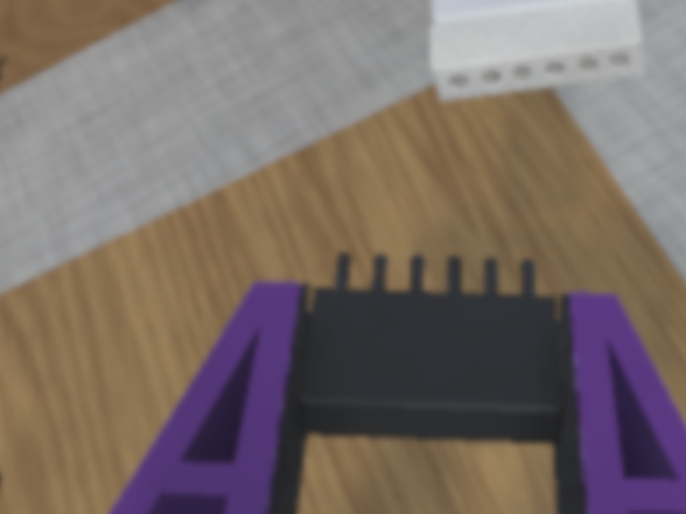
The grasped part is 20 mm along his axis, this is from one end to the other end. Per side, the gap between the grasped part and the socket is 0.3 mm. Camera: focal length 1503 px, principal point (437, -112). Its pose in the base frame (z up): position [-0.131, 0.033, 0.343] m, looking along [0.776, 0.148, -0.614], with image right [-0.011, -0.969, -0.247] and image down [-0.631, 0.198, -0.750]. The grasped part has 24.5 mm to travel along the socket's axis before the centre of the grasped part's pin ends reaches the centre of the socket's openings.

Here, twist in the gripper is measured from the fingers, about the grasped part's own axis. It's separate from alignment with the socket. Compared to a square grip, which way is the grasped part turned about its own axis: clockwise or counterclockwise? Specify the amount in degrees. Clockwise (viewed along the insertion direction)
0°
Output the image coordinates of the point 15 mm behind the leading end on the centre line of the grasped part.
(431, 380)
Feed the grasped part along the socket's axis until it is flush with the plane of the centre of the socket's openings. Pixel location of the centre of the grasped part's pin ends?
(436, 81)
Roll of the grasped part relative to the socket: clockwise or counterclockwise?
Clockwise
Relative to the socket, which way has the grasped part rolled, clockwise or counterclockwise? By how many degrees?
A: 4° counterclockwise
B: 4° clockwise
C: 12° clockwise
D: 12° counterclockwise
C
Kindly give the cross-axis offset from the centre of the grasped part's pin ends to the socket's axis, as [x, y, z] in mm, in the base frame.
[-0.1, -11.1, -1.4]
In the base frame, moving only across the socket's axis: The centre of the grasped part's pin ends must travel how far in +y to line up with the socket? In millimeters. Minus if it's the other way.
-11
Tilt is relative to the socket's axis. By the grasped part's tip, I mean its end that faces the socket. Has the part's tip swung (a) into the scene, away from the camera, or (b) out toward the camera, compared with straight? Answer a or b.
a
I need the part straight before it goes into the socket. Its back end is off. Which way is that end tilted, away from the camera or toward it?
Toward the camera.
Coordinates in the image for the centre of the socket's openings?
(539, 72)
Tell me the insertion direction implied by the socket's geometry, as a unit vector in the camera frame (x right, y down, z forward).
[0.00, -0.59, 0.81]
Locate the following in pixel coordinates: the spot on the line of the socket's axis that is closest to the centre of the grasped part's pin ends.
(553, 250)
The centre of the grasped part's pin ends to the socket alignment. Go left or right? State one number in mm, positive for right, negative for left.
11
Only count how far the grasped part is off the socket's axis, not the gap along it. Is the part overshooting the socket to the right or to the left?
left
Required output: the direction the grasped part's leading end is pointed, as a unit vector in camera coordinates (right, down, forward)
[0.02, -0.48, 0.88]
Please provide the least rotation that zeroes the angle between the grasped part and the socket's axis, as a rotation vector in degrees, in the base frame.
[0, -8, -1]
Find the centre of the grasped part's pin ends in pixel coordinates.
(435, 260)
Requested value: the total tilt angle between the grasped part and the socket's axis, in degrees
8°
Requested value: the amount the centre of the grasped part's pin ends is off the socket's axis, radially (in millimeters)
11 mm
